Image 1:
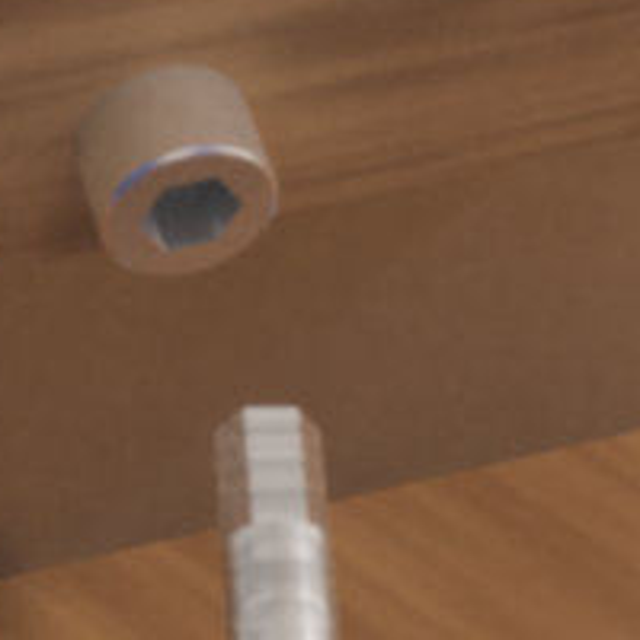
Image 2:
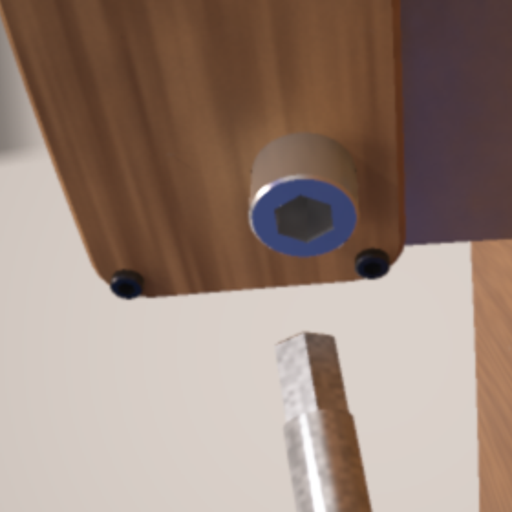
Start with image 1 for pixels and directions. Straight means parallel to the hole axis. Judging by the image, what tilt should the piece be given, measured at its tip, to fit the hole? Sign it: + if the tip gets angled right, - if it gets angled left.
-13°
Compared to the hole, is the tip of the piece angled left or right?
Right.
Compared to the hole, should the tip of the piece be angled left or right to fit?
Left.
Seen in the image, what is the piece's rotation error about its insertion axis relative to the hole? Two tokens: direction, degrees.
clockwise 3
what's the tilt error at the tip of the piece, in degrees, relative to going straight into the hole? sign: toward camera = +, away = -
+4°
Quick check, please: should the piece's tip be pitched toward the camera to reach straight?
No
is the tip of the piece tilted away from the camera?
no
